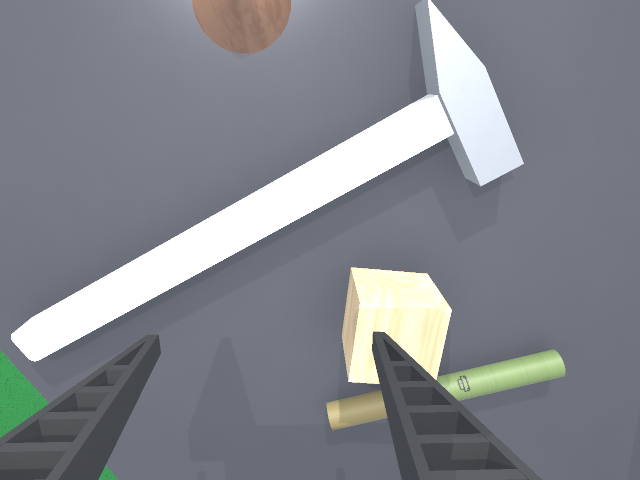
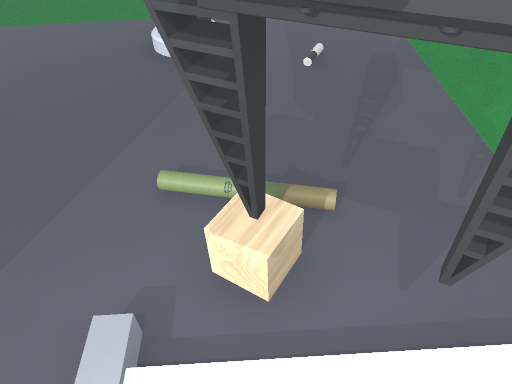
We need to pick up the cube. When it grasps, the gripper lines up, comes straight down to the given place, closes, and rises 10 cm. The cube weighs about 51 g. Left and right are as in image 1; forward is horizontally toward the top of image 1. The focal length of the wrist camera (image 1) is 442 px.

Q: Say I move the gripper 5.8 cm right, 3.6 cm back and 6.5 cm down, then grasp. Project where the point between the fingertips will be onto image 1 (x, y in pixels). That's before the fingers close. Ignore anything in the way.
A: (386, 334)

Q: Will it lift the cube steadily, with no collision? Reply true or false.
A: true

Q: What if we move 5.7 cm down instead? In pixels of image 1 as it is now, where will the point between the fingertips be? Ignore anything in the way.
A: (276, 280)

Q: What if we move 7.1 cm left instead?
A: (74, 345)

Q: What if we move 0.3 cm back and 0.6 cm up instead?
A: (265, 357)

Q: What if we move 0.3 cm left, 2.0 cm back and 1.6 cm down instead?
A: (265, 363)
